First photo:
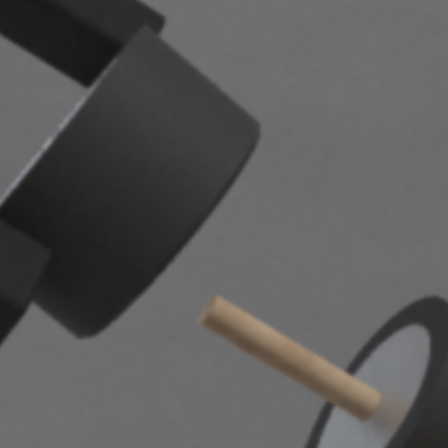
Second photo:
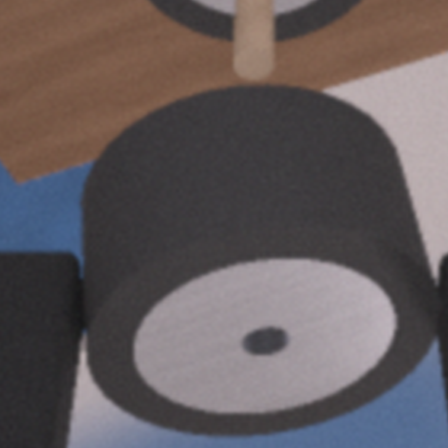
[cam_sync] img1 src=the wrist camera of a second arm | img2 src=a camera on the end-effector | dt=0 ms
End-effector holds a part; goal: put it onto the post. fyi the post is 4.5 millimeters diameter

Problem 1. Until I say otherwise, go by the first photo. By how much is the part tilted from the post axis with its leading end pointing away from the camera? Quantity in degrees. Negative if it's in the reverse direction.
-2
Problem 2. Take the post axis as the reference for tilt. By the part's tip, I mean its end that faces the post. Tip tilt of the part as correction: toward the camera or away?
As correction, the tip should be tilted 2° away from the camera.
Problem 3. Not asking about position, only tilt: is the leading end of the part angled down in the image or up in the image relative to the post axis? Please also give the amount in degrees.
8° down
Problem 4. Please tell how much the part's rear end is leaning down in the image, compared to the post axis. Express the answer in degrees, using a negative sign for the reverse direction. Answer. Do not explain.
-8
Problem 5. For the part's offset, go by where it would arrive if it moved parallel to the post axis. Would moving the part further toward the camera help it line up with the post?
No
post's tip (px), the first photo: (207, 309)
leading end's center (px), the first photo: (170, 234)
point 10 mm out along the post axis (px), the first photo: (141, 270)
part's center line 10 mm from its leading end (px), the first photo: (108, 182)
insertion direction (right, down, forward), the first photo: [0.85, 0.49, 0.18]
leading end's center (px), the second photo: (242, 195)
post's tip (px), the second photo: (253, 63)
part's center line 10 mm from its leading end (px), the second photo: (254, 269)
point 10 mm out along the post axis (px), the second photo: (253, 125)
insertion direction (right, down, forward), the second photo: [0.00, -0.63, 0.78]
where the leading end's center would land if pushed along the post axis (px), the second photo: (243, 129)
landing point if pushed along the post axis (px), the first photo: (242, 277)
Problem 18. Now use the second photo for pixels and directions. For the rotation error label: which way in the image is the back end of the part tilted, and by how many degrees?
Right, 7°
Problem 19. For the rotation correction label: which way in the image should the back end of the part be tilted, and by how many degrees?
Left, 7°
